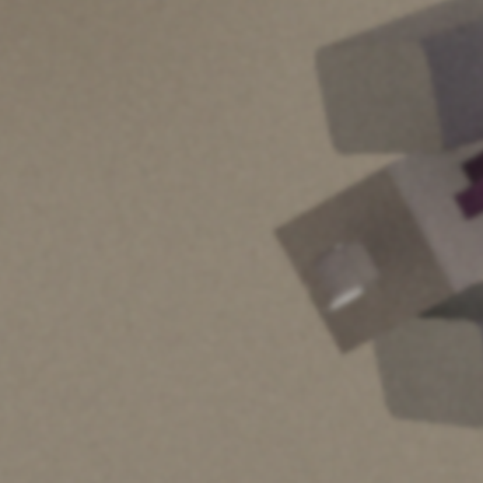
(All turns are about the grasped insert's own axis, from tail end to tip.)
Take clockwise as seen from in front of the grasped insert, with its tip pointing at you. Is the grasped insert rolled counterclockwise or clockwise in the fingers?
Counterclockwise

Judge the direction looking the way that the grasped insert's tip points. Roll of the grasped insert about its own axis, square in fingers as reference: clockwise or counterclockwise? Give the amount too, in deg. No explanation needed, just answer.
Clockwise, 19.8°

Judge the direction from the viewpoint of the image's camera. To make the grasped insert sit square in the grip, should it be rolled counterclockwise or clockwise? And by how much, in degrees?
Clockwise, 19.8°

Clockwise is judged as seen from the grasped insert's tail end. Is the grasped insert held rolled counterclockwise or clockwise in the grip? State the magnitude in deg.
Clockwise, 19.8°
